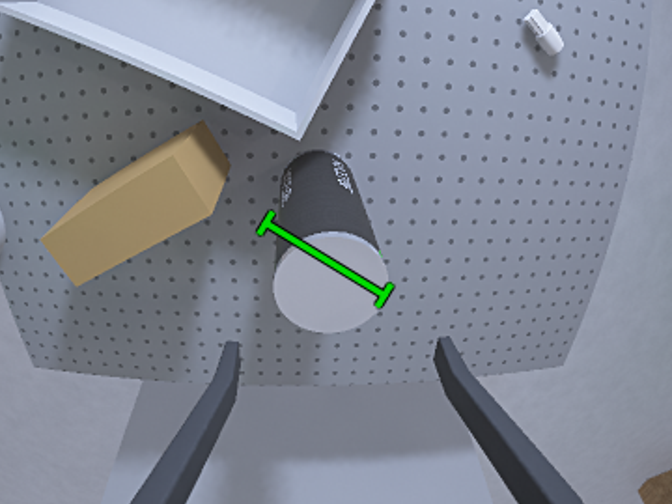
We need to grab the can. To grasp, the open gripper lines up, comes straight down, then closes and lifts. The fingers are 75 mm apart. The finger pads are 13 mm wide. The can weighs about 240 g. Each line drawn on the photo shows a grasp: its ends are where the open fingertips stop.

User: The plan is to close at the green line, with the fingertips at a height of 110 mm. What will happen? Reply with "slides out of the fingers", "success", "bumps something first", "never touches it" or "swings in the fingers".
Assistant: success
